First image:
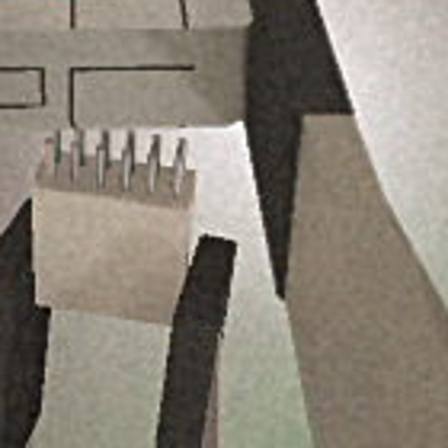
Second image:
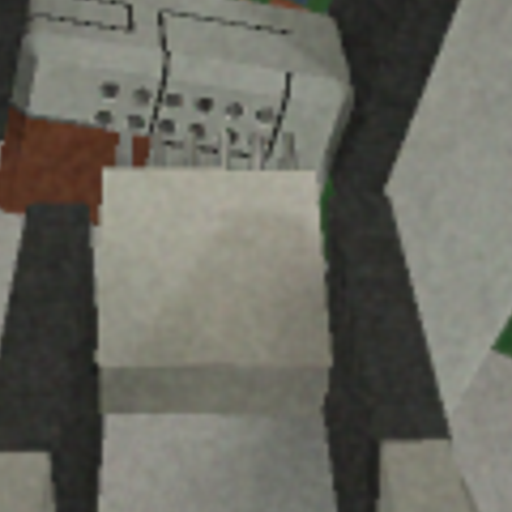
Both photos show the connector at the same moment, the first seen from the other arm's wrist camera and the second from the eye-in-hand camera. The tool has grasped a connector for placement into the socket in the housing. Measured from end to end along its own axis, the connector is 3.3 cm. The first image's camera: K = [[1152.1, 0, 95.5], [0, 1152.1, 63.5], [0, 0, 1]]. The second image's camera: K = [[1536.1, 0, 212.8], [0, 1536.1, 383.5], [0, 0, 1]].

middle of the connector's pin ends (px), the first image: (116, 140)
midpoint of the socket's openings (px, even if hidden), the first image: (100, 110)
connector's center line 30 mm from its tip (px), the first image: (112, 283)
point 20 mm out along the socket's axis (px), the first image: (101, 228)
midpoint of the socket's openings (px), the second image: (184, 117)
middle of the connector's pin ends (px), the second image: (206, 146)
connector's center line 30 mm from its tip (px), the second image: (212, 365)
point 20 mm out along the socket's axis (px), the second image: (198, 231)
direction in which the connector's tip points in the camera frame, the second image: [-0.02, -0.80, 0.60]
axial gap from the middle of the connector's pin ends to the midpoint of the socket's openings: 5 mm
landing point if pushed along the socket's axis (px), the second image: (202, 120)
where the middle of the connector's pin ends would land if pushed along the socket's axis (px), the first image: (116, 110)

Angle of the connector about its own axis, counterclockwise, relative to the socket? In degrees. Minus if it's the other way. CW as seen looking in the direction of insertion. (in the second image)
11

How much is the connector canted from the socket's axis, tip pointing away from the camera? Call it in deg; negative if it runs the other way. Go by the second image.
-8

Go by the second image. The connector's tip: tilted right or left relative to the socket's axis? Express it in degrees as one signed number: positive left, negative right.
-4

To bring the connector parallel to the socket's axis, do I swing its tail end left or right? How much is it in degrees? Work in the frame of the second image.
right, 4°

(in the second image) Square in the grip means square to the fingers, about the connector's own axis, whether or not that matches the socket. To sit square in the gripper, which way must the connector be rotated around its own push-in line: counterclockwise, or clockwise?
It must be rotated counterclockwise, by 4 degrees.

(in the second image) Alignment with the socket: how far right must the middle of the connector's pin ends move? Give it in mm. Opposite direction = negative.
-2

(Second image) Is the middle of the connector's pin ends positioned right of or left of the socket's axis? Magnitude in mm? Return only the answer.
right, 2 mm
